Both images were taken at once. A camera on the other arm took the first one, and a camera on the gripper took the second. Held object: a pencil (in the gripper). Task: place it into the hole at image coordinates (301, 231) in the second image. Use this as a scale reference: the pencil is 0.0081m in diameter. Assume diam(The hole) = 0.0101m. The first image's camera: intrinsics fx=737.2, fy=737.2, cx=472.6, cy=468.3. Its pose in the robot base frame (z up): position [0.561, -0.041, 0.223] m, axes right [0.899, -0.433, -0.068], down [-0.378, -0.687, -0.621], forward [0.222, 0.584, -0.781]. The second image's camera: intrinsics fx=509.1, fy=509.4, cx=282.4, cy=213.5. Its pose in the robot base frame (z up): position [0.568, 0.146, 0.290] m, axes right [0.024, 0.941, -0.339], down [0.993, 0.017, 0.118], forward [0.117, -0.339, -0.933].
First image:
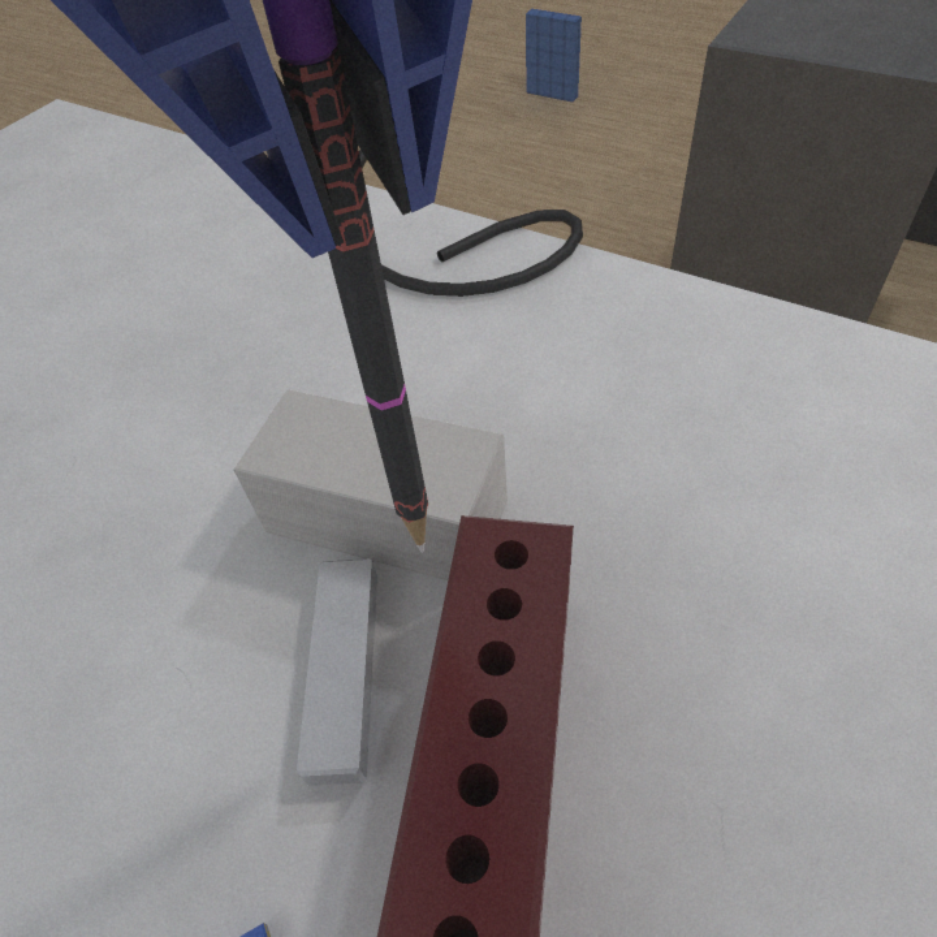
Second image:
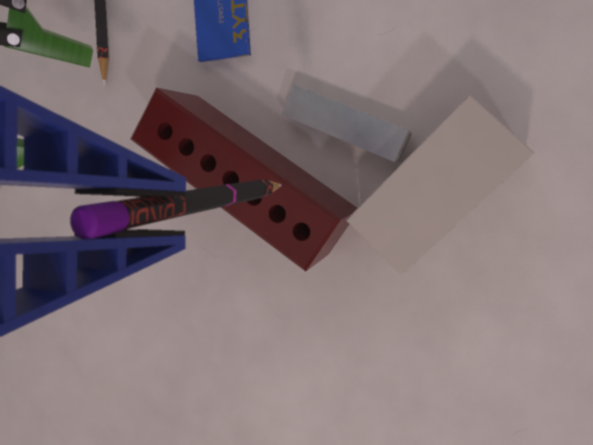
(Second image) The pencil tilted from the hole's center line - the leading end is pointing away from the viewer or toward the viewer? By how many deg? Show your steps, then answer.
Leading end at (280, 185)
50 mm back along its center line: (236, 193)
If it were straight, that would be at (236, 193)
The difference has a component of 0.0 px toward the viewer
At about 2.34 px/mm, that's 0.0 / 2.34 = 0.0 mm
Its tail end leans asin(0.0 / 50) = 0° that way
Answer: 0 deg
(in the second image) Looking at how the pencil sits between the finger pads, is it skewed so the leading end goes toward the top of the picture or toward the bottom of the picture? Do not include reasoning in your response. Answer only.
Up
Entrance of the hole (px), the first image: (511, 554)
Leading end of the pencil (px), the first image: (422, 551)
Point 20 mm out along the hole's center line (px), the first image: (509, 516)
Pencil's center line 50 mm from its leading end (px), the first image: (392, 422)
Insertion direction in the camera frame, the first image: [0.07, 0.62, 0.78]
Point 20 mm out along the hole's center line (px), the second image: (289, 237)
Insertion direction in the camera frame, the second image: [0.34, -0.12, 0.93]
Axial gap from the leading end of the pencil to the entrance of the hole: 24.6 mm
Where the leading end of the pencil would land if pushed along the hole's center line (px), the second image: (296, 181)
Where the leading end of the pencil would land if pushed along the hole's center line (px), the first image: (432, 597)
